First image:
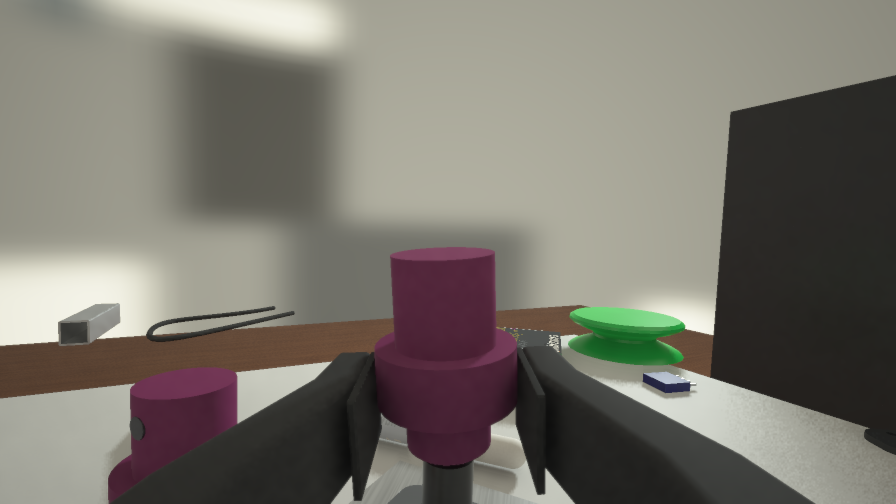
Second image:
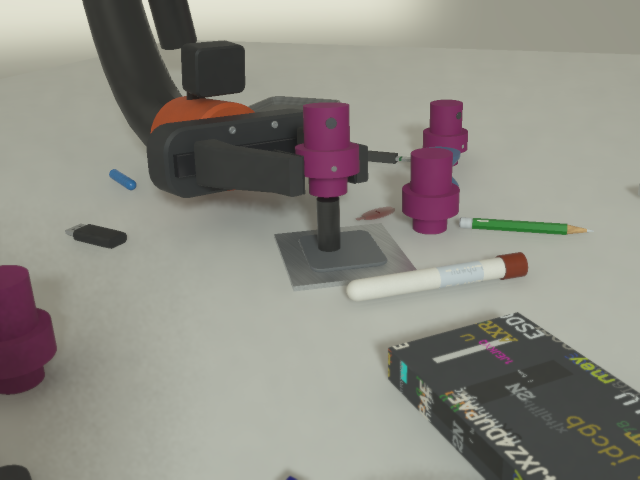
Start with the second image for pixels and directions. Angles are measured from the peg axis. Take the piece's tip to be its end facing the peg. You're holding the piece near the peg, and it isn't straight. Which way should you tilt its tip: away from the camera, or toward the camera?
away
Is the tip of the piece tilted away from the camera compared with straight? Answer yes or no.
no
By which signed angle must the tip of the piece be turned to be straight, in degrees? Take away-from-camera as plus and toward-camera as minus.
+5°
